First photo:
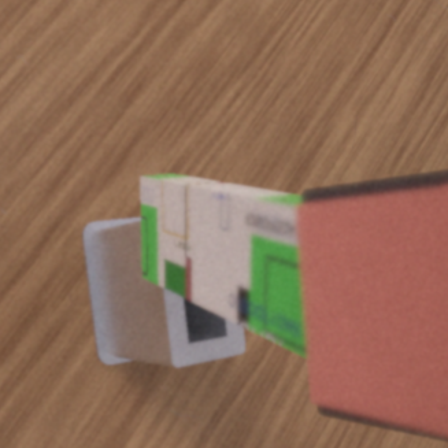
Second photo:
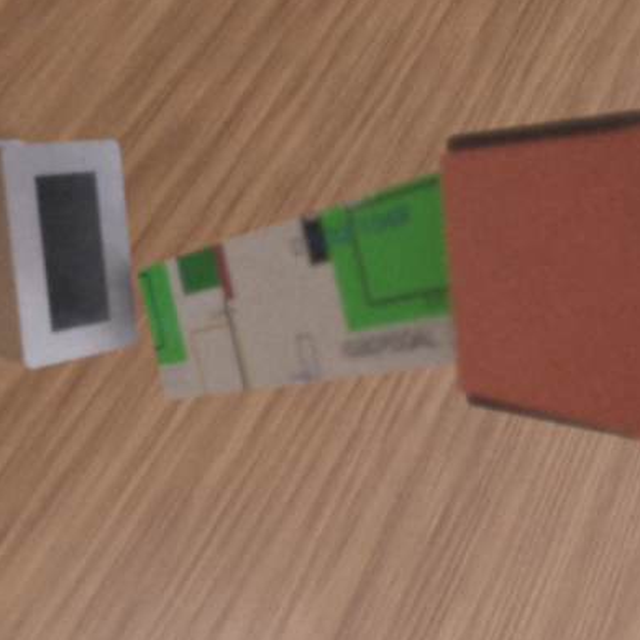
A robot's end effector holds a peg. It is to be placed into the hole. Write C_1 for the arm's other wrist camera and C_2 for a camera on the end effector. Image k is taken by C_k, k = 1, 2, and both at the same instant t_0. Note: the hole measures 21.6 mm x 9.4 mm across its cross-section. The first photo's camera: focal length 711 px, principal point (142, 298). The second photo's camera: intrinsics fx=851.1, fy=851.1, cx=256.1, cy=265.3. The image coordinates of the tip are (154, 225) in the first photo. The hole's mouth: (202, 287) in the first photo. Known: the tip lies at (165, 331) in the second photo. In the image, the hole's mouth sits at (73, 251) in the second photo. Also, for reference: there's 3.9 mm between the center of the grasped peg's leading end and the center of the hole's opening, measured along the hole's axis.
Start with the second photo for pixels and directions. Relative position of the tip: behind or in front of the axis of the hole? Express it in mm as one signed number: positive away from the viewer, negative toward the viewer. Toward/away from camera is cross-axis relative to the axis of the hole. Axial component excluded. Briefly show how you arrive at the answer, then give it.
The second photo: tip at (165, 331), hole at (73, 251)
The first photo: tip at (154, 225), hole at (202, 287)
Let g be the gap along the axis, d the offset away from the second photo's camera, and s the offset downward in the second photo
s ≈ 9.6 mm
In the second photo it looks 13.9 mm out along the axis: 0.47 g + 0.88 d - 0.07 s = 13.9
In the first photo it looks -8.5 mm out along the axis: 0.53 g - 0.83 d + 0.15 s = -8.5
Solving: g = 3.9 mm, d = 14.5 mm
Answer: 14.5
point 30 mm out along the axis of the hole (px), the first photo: (299, 284)
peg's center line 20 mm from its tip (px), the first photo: (207, 242)
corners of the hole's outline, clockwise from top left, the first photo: (175, 236), (215, 231), (227, 336), (188, 343)
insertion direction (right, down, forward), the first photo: [-0.46, 0.00, 0.89]
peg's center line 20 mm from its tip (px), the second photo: (255, 311)
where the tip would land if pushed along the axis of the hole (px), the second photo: (150, 328)
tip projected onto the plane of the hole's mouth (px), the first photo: (145, 227)

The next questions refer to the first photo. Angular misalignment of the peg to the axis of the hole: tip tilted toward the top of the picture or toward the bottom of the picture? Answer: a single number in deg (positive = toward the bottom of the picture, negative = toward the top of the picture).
-13

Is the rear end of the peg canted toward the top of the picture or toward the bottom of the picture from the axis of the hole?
down
